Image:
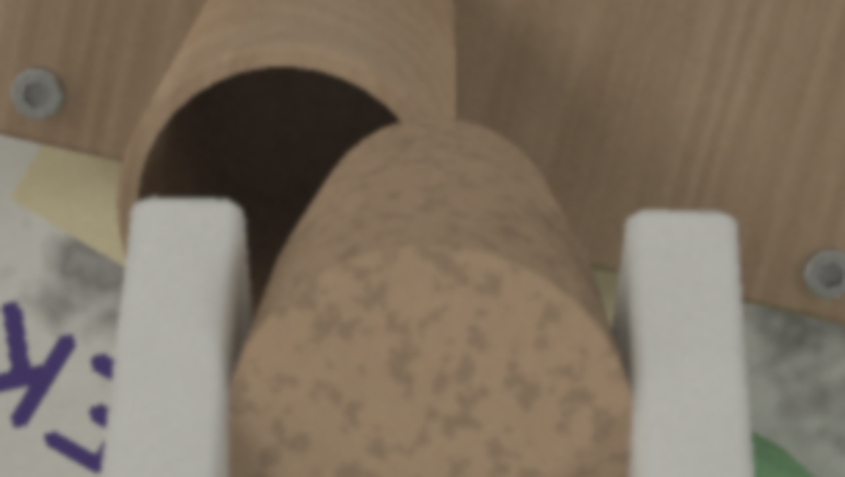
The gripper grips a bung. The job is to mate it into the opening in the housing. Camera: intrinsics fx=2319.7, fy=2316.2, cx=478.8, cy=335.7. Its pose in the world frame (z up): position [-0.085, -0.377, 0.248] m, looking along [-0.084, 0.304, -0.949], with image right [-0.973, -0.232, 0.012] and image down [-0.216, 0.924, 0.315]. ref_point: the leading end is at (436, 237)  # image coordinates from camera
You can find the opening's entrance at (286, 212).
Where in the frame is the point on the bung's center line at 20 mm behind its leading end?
(433, 329)
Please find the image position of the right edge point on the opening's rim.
(433, 233)
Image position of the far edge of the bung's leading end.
(419, 351)
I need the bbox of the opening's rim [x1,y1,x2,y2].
[137, 67, 434, 352]
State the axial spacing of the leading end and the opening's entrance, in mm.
4.0
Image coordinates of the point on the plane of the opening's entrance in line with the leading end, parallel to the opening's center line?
(436, 221)
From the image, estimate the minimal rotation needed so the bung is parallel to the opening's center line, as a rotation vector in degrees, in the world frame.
[0, 0, 0]
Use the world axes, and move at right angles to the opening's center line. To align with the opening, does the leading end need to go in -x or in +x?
+x
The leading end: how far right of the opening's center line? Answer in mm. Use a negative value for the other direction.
10.4
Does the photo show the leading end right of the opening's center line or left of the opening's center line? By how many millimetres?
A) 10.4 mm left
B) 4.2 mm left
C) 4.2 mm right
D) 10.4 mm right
D
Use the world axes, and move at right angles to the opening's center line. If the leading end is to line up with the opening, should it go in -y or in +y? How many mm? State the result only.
1.8 mm +y
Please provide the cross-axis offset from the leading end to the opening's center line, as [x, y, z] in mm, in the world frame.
[10.3, 1.8, 0.0]
